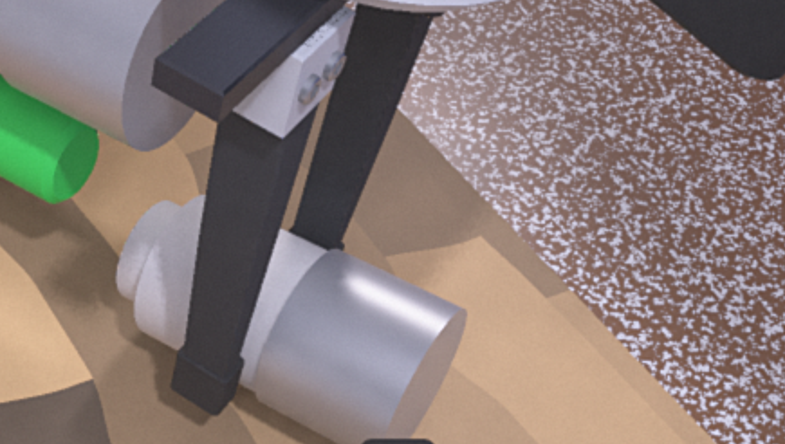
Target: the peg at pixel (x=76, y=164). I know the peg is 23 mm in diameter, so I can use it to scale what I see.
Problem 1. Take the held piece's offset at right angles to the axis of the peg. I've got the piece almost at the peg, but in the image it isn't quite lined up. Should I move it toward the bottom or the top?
top
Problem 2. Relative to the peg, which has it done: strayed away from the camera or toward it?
away
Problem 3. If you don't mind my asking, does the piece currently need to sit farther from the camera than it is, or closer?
closer
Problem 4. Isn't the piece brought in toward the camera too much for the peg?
No
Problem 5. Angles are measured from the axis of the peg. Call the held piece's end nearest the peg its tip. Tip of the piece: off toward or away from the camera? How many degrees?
Away, 2°
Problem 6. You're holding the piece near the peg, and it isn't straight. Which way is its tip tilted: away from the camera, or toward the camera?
away
